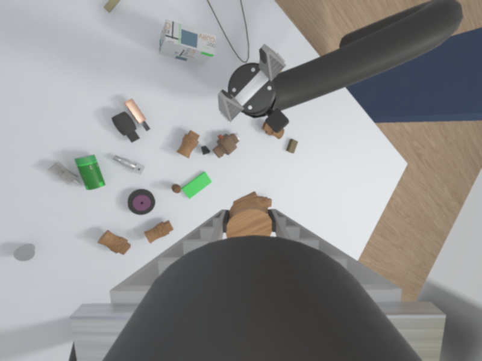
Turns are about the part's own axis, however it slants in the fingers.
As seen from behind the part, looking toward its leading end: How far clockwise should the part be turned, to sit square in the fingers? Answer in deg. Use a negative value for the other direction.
26

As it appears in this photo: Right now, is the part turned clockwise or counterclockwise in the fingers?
Counterclockwise
